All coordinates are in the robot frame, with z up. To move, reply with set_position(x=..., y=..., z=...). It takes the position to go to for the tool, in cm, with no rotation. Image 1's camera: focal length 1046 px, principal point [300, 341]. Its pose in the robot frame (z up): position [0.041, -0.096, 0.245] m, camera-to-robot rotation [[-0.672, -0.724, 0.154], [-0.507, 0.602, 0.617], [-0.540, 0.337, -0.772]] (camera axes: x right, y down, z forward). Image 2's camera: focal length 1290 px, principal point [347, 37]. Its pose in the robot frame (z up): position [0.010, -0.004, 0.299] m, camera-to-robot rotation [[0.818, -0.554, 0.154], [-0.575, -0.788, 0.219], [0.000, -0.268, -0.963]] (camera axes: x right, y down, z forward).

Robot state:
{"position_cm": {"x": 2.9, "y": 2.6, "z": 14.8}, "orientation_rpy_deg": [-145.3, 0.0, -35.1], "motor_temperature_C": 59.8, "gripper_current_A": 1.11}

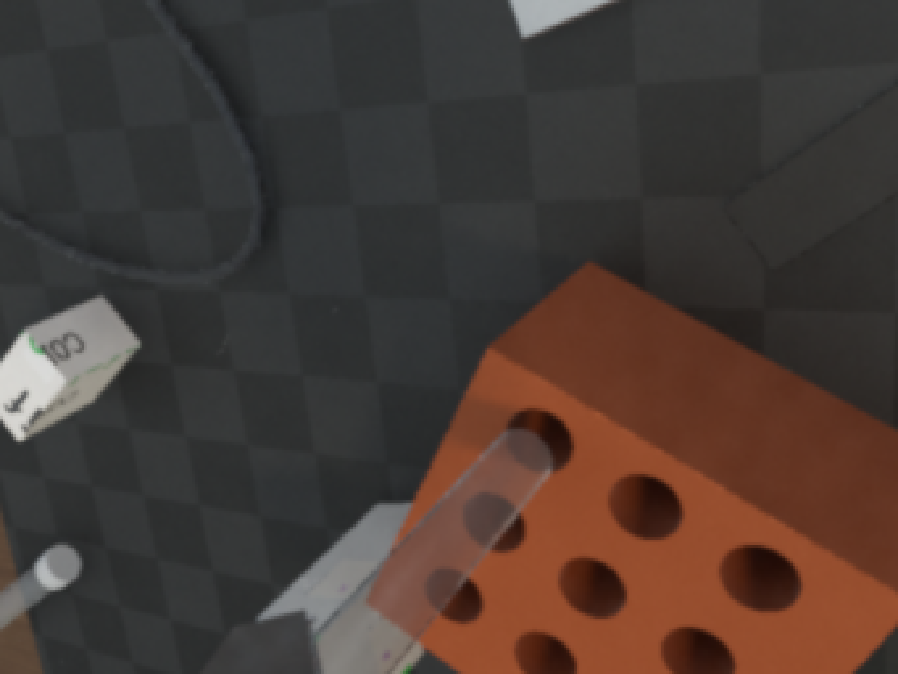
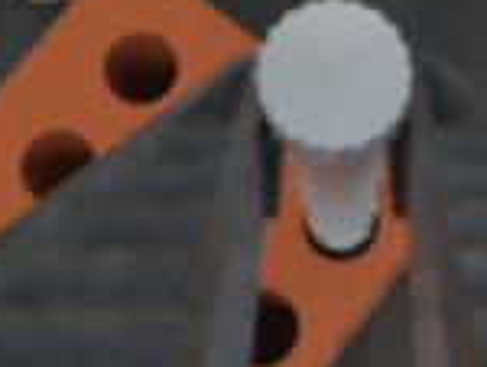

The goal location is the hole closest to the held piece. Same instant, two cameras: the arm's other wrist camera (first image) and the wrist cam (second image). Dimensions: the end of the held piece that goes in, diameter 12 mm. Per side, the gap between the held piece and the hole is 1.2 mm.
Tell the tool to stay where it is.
set_position(x=2.9, y=2.6, z=14.8)
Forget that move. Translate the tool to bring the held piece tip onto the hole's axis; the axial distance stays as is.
set_position(x=2.9, y=2.6, z=14.8)
